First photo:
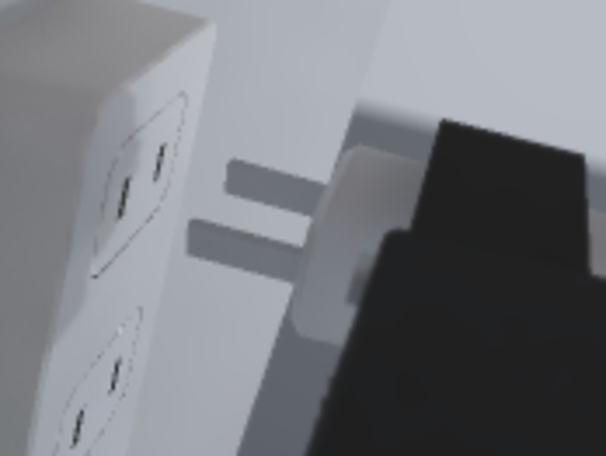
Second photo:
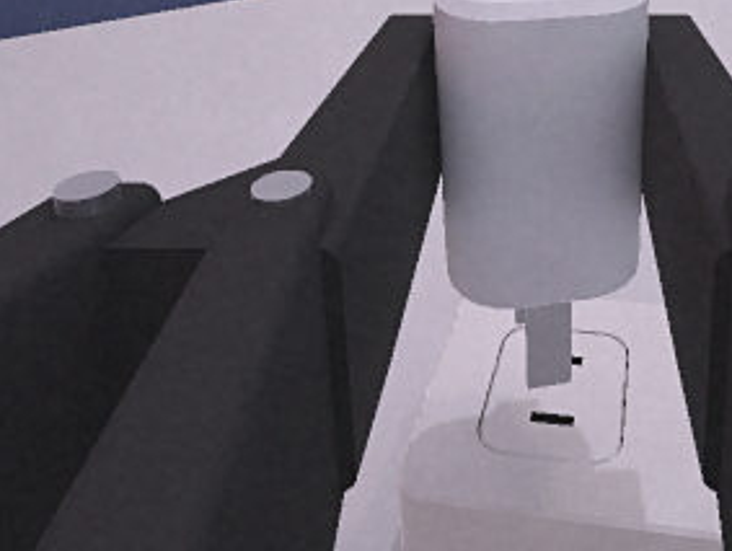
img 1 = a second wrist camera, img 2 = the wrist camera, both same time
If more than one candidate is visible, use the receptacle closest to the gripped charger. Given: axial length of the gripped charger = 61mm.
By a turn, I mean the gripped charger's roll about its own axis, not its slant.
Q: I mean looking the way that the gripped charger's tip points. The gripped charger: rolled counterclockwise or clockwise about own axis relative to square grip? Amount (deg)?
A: Counterclockwise, 10°

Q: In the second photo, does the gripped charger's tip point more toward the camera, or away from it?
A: Away
